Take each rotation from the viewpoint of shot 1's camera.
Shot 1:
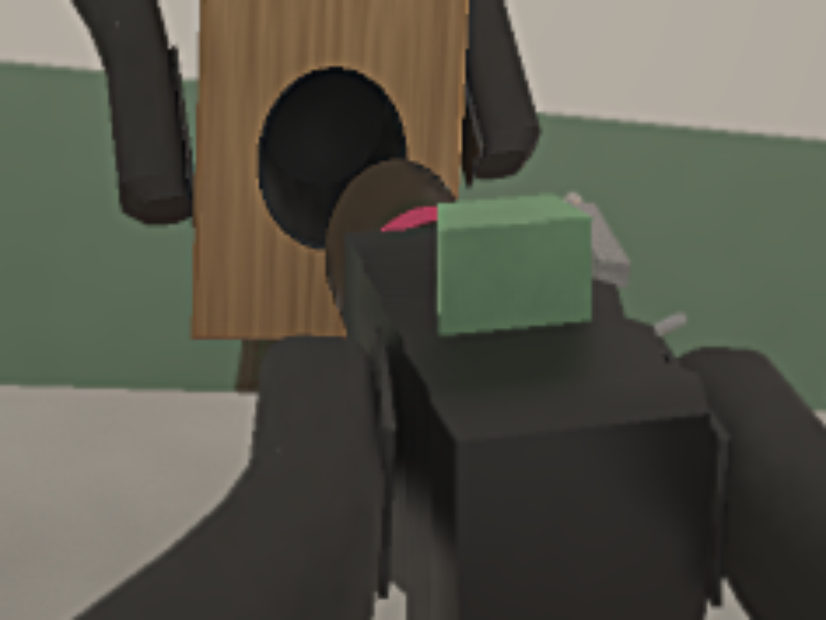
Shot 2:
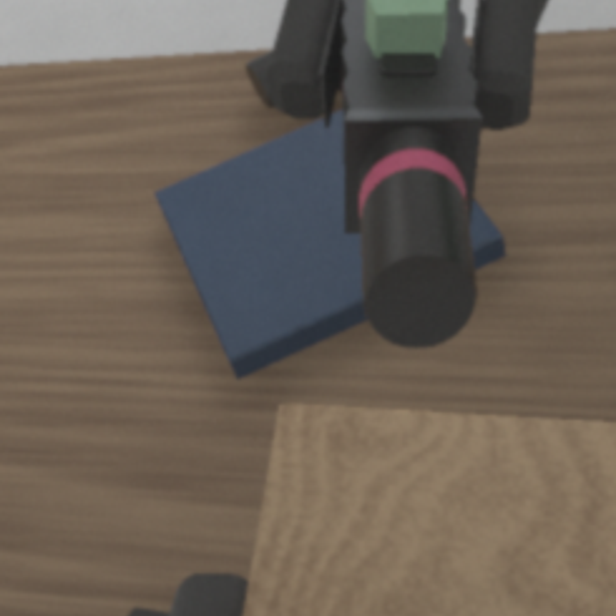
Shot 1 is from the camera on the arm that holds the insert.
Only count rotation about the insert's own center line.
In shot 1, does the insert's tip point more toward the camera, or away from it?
away

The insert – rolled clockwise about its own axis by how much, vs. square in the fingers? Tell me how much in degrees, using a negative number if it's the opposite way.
-3
